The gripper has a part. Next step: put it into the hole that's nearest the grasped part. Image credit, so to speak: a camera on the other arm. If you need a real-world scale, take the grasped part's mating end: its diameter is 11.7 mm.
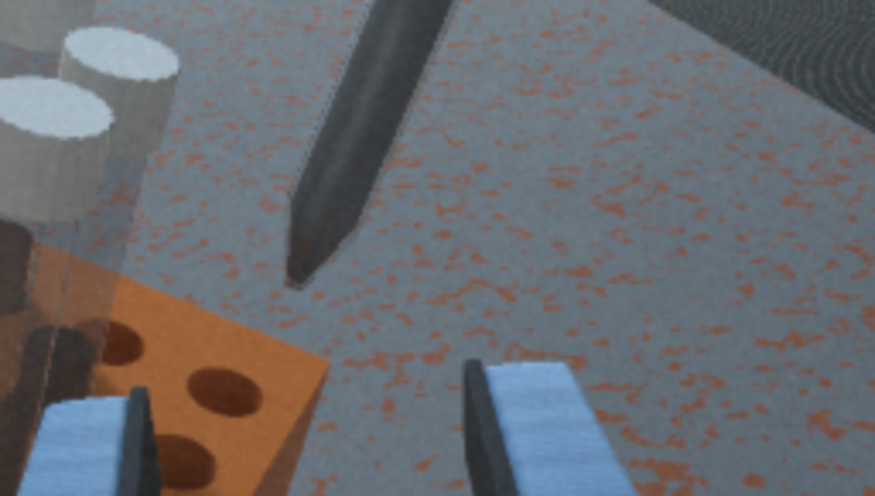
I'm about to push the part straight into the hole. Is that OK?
Not yet. Swing the part's rear end 6° left and 18° towards the camera, pivoting on its leading end. Shift the part 5.1 mm left and 1.7 mm away from the camera. Then guide it straight in.
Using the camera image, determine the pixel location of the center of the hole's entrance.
[225, 391]
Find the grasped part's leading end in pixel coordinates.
[292, 285]
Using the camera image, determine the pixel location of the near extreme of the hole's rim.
[218, 414]
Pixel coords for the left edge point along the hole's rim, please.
[186, 380]
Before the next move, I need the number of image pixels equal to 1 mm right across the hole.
6.5
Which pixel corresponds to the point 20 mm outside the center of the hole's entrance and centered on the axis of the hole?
[256, 284]
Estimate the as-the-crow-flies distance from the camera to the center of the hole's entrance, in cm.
22.3 cm
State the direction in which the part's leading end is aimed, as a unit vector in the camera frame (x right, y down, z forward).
[-0.37, 0.89, 0.24]
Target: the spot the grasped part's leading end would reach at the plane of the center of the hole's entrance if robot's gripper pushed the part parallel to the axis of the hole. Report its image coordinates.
[255, 407]
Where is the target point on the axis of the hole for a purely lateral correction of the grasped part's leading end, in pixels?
[260, 270]
